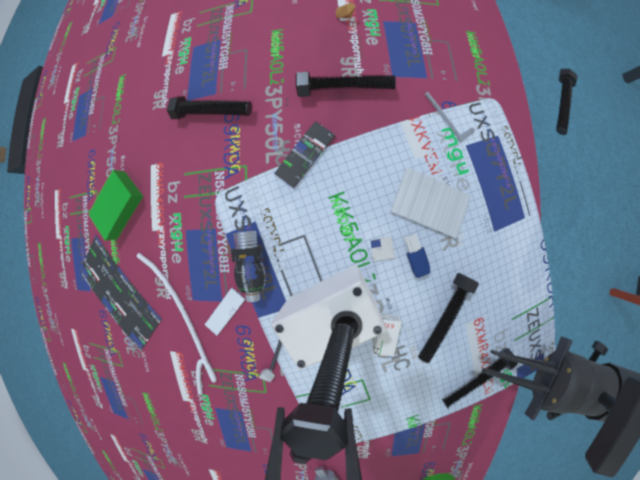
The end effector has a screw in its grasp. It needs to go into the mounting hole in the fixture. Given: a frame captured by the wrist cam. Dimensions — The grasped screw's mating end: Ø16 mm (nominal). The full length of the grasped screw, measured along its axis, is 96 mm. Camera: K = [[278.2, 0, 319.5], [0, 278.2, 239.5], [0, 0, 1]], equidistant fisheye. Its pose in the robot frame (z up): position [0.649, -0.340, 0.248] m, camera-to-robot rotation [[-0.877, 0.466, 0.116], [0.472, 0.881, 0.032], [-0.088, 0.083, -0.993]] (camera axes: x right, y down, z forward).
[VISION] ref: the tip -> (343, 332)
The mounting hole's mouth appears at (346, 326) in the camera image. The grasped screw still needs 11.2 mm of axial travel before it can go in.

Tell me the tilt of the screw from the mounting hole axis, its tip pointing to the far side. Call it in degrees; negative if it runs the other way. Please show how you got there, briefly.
Tip at (343, 332)
50 mm back along its center line: (330, 378)
If it were straight, that would be at (342, 370)
The difference has a component of 8.3 px to the far side
At about 1.55 px/mm, that's 8.3 / 1.55 = 5.4 mm
Its tail end leans asin(5.4 / 50) = 6° that way, so its tip points to the near side
Final answer: -6
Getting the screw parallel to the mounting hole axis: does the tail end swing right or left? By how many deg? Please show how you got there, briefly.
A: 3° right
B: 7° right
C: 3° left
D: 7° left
Tip at (343, 332)
50 mm back along its center line: (330, 378)
If it were straight, that would be at (342, 370)
The difference has a component of 11.5 px left
At about 1.91 px/mm, that's 11.5 / 1.91 = 6.0 mm
Its tail end leans asin(6.0 / 50) = 7° that way, so its tip points right
Final answer: B
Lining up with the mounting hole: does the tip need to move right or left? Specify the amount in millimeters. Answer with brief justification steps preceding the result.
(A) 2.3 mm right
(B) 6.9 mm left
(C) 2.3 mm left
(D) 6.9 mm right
Tip at (343, 332), mounting hole at (346, 326)
Gap along the axis ≈ 11.2 mm
Pushed straight in, it lands at (343, 326)
Its miss has a component of 3.2 px left
Scale that way ≈ 1.38 px/mm
Offset = 3.2 / 1.38 = 2.3 mm
Final answer: A
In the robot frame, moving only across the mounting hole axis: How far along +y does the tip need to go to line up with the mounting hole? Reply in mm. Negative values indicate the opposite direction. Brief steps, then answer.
Move right ≈ 2.3 mm, along [-0.89, 0.46, 0.00]
Move to the far side ≈ -0.1 mm, along [0.46, 0.89, 0.00]
y: 2.3 × 0.46 + -0.1 × 0.89 = 1.0 mm
Final answer: 1.0
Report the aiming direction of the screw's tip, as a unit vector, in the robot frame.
[-0.16, -0.04, -0.99]
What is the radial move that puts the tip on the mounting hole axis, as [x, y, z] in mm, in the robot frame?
[-2.1, 1.0, 0.0]
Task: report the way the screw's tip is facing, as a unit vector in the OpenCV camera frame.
[0.20, -0.19, 0.96]
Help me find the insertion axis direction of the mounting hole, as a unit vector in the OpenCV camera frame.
[0.09, -0.08, 0.99]
